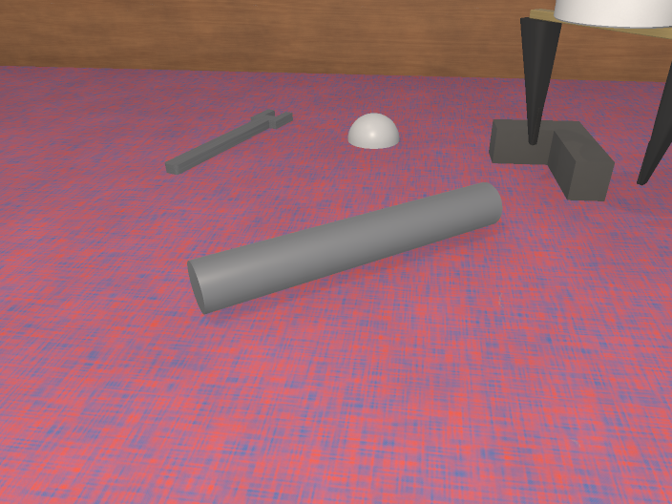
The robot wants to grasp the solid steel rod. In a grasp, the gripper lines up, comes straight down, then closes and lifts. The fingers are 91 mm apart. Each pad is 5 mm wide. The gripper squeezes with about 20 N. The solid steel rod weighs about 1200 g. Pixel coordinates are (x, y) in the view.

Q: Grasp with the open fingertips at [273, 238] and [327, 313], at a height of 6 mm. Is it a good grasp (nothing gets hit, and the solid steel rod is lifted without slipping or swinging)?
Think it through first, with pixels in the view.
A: Way in: clear.
The fingers overlap it by 24 mm from their tips.
Width at the pads: 30 mm
Once gripped, the pads press on it about 5° from head-on.
Weight: about 1200 g
Center of mass: [360, 240], 44 mm horizontally from the middle of where it's gripped
That's more twist than the pads can resist.
Answer: No
